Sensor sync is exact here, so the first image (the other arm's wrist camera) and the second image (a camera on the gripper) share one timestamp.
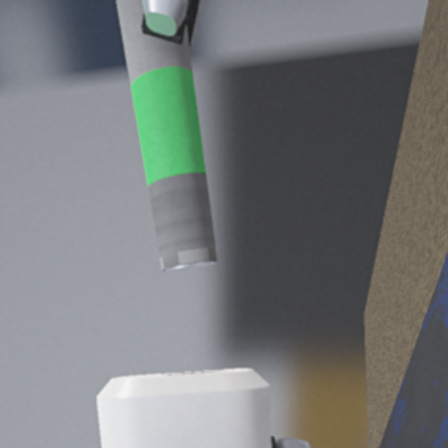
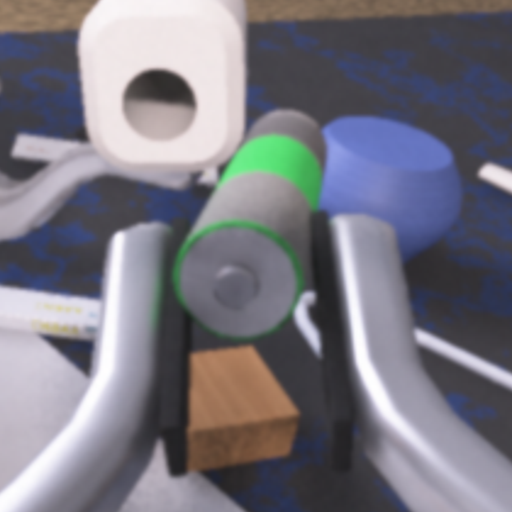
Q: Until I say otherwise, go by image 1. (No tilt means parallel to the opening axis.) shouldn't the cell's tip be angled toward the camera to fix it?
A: yes

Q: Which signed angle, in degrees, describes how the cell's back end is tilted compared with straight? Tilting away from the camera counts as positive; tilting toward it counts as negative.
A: -6.6°

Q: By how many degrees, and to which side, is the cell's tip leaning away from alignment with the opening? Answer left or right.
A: 5.6 degrees, right

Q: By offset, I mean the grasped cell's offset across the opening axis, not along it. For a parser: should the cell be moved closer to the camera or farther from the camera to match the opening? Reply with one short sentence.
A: It should be moved closer to the camera.

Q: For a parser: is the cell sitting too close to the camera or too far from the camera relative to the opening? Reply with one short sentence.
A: It is too far from the camera.
